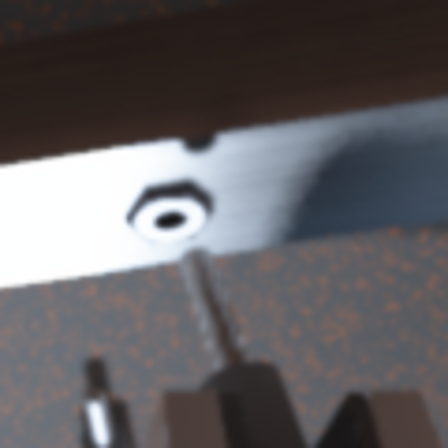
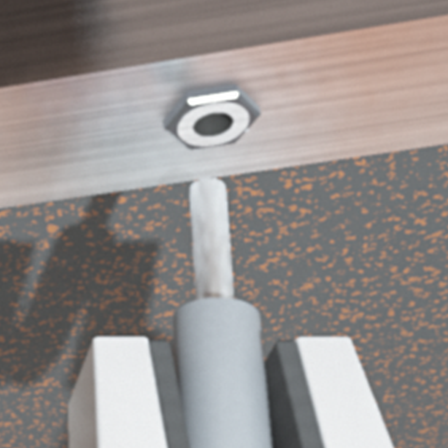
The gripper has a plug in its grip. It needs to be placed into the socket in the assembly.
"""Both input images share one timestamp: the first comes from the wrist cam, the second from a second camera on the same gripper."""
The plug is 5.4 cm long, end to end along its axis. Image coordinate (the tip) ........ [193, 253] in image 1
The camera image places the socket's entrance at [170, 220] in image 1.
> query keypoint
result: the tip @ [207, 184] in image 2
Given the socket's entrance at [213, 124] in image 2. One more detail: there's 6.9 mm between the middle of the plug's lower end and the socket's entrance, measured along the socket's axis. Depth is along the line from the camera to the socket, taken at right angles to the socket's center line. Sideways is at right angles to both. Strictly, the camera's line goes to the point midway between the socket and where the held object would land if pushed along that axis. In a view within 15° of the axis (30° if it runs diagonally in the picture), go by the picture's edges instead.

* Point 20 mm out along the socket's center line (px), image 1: [194, 360]
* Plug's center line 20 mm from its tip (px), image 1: [244, 398]
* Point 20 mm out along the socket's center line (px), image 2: [248, 266]
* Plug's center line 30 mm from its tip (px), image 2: [222, 419]
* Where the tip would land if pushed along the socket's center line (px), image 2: [196, 138]
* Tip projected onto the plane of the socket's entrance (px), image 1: [184, 207]
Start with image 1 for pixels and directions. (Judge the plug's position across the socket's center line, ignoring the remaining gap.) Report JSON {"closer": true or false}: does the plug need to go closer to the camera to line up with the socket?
{"closer": false}
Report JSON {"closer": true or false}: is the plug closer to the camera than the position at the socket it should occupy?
{"closer": true}
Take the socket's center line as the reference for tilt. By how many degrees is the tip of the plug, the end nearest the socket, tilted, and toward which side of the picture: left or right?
7° to the left
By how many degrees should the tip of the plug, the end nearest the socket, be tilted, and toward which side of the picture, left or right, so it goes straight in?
7° to the right
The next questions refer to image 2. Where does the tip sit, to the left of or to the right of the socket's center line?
Left
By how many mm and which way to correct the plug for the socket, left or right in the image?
2 mm right
